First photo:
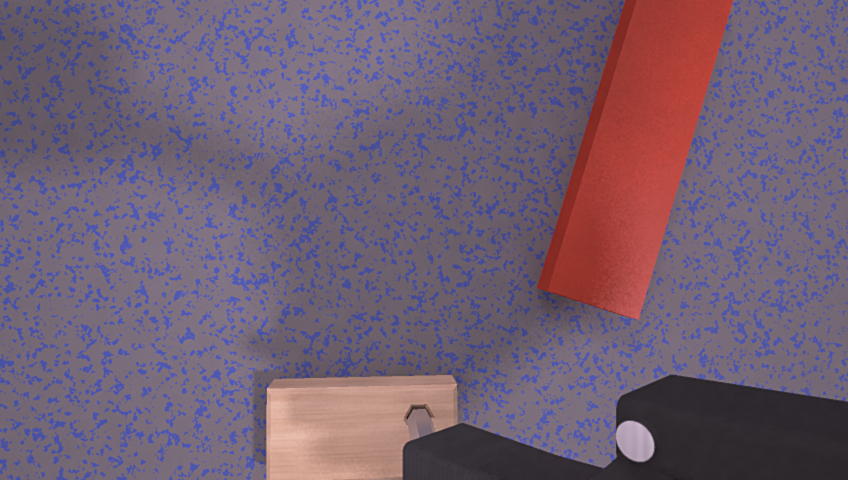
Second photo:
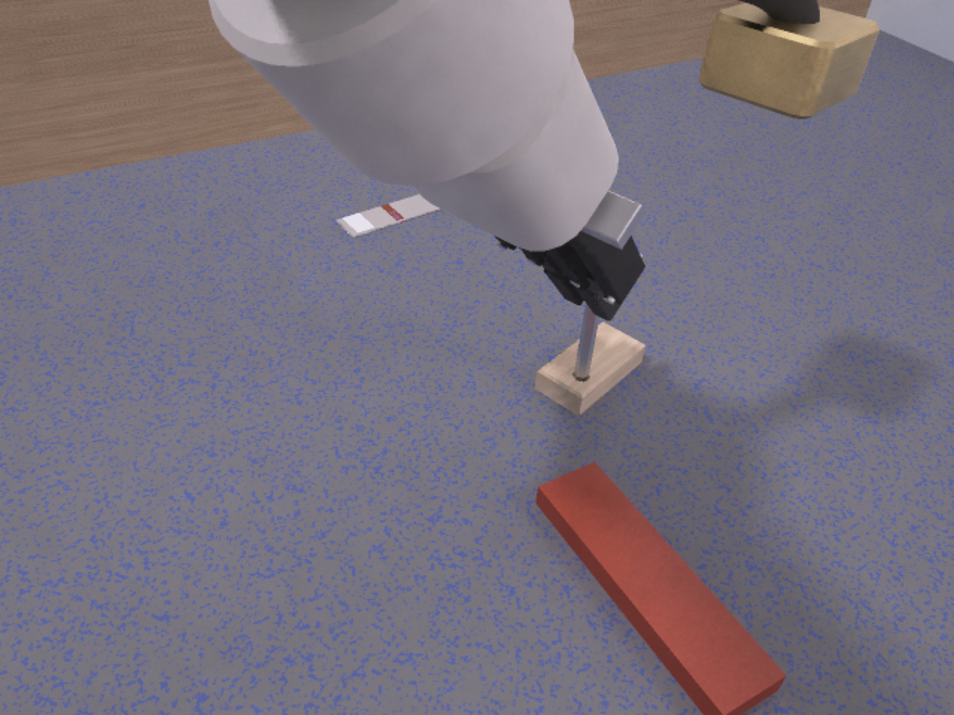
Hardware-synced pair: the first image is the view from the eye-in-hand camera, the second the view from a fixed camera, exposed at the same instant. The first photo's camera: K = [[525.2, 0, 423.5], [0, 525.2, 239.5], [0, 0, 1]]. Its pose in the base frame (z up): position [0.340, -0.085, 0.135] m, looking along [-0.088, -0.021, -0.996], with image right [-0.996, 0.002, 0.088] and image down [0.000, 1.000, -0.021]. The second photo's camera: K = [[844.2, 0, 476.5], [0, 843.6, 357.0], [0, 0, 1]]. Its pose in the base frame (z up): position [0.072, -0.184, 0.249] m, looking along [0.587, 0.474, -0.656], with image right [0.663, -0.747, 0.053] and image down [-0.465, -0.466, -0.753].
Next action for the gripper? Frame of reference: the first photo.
It's lined up and straight, so slide it straight in.
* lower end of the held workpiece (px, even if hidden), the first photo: (419, 419)
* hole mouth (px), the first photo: (419, 418)
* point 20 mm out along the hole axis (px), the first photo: (425, 444)
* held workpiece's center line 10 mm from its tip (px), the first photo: (422, 432)
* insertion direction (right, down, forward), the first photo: [-0.09, 0.02, 1.00]
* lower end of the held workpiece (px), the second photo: (581, 373)
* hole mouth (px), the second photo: (580, 375)
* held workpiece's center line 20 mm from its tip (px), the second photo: (587, 340)
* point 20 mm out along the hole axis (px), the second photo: (586, 342)
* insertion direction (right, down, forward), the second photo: [-0.05, 0.75, 0.66]
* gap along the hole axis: 1.2 mm
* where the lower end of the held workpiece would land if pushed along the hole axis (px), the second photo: (581, 375)
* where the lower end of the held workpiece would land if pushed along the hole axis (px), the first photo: (418, 418)
